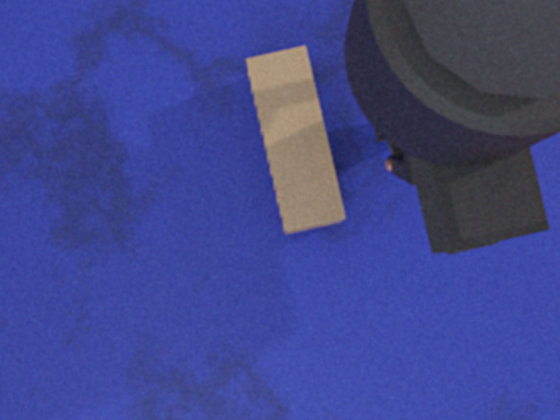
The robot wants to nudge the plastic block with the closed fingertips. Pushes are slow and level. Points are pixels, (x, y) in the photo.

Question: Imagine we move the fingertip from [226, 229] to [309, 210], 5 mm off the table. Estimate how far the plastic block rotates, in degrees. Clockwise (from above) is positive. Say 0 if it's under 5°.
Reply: -36

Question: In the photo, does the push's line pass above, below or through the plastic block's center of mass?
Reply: Below it

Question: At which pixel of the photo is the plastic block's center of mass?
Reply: [294, 143]
